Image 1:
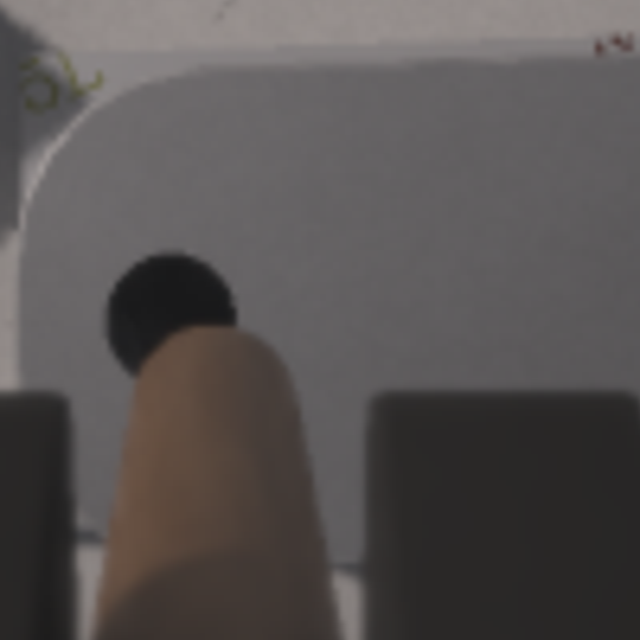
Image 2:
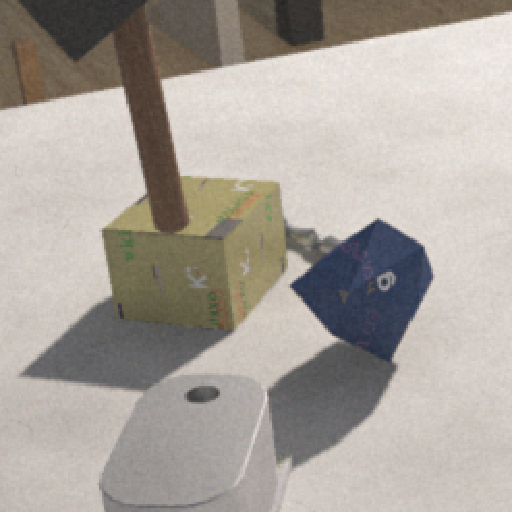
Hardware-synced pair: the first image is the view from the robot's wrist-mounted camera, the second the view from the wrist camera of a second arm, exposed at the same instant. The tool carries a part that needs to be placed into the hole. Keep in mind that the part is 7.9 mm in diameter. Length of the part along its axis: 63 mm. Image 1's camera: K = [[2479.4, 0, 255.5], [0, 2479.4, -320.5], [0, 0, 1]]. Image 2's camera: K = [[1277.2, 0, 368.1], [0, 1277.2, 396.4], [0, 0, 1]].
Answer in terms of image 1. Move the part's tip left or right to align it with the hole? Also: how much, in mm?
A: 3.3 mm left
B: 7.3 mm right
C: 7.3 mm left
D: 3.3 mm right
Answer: A

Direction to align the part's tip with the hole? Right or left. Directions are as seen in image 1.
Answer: left

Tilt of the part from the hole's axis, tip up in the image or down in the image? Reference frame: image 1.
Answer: up

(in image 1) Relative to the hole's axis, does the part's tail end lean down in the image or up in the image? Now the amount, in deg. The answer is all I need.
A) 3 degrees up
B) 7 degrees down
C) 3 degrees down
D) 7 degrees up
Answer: C
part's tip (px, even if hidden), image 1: (214, 406)
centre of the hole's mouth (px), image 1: (170, 320)
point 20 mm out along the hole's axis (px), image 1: (160, 353)
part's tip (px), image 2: (173, 228)
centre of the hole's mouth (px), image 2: (202, 394)
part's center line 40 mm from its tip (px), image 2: (134, 49)
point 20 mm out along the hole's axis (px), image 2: (191, 320)
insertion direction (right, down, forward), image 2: [0.06, 0.86, 0.51]
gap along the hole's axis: 44.6 mm
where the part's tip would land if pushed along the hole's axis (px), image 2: (199, 401)
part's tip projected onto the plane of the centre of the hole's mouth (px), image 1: (221, 318)
